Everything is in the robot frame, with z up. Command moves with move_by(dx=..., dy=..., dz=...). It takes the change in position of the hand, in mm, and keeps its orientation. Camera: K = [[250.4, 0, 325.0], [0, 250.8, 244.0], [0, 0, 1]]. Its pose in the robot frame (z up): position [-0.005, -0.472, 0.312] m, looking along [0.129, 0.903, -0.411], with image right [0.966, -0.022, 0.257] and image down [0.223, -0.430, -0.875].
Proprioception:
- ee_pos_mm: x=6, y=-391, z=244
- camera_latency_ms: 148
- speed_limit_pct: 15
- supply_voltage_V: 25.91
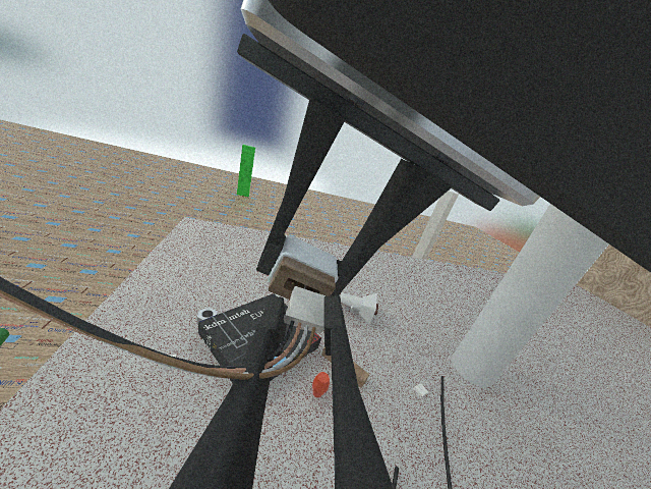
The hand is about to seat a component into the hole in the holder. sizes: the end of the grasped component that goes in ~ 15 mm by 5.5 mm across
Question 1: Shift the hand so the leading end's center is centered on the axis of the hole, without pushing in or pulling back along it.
move_by(dx=-4, dy=0, dz=1)
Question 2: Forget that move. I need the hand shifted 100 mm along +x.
move_by(dx=100, dy=0, dz=0)
